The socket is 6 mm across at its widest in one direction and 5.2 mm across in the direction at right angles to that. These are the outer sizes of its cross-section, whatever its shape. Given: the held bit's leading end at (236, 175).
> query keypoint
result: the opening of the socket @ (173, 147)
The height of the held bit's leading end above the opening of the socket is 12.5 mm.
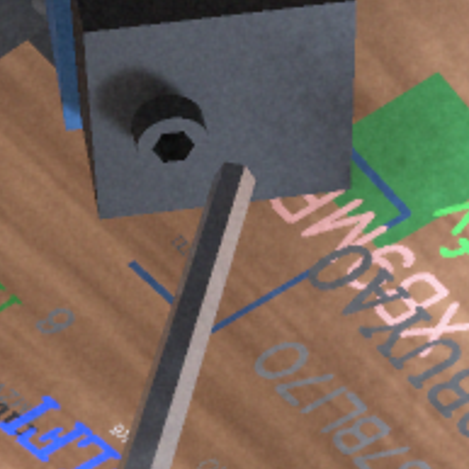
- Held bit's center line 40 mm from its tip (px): (157, 423)
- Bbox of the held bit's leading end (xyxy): [217, 160, 255, 190]
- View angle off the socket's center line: 42°
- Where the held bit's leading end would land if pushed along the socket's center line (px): (216, 112)

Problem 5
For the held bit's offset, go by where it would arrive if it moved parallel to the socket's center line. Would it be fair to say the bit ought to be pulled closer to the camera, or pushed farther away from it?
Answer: pushed

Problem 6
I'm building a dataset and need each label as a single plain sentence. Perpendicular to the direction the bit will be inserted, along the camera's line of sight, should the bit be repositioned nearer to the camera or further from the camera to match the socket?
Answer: It should be repositioned further from the camera.

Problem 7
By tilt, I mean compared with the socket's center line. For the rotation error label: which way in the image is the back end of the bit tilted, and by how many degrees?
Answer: Left, 23°
